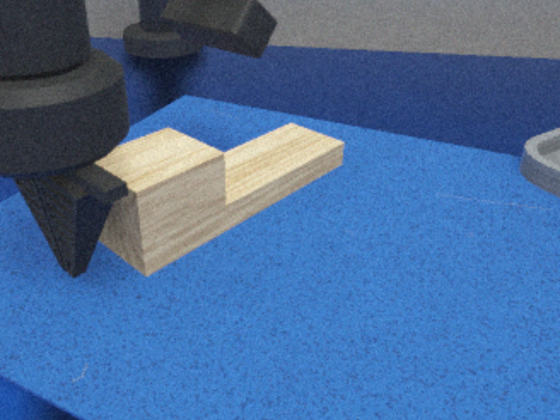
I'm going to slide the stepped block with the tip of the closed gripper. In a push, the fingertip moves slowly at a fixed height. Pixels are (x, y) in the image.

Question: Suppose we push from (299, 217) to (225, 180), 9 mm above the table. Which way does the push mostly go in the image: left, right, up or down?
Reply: left

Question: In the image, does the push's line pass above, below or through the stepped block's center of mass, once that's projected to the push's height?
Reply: Above it

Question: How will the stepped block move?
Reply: It slides, and turns counterclockwise by about 30° (seen from above).
